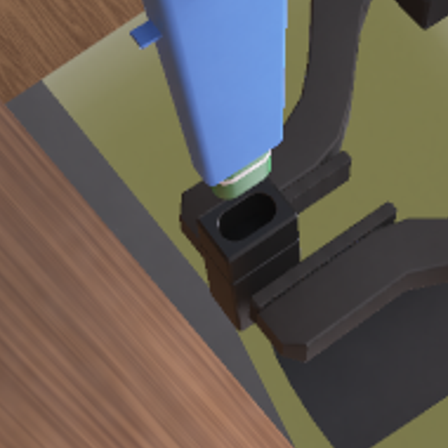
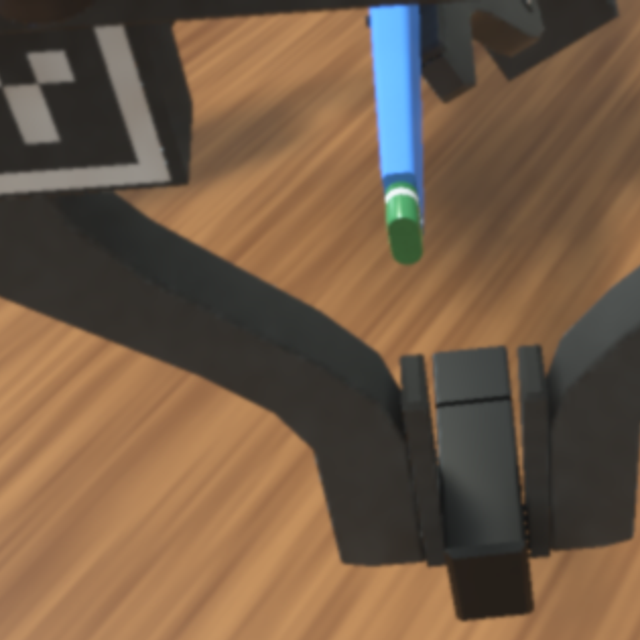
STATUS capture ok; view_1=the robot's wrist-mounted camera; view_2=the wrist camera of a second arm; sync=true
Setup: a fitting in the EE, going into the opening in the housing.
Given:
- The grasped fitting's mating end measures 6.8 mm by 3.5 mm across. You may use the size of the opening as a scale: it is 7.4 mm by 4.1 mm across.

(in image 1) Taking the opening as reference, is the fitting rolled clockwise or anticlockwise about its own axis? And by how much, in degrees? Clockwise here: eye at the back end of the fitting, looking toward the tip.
0°

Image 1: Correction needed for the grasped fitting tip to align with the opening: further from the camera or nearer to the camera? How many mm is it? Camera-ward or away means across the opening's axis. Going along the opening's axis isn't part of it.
further, 7 mm

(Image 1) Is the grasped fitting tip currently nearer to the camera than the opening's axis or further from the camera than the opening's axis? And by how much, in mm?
nearer, 7 mm
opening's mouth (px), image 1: (246, 216)
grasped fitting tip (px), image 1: (241, 176)
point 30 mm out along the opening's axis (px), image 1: (230, 95)
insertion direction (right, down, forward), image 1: [0.05, 0.52, 0.85]
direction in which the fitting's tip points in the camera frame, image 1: [0.05, 0.52, 0.85]
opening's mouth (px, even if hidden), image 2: (474, 385)
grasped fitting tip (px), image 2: (405, 241)
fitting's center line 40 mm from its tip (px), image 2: (395, 29)
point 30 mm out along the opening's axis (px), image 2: (457, 185)
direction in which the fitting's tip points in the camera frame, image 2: [0.09, 0.81, -0.58]
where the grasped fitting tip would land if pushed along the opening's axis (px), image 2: (413, 416)
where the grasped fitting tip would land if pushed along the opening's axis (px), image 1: (254, 272)

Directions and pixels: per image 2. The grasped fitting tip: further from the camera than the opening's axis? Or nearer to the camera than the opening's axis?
further
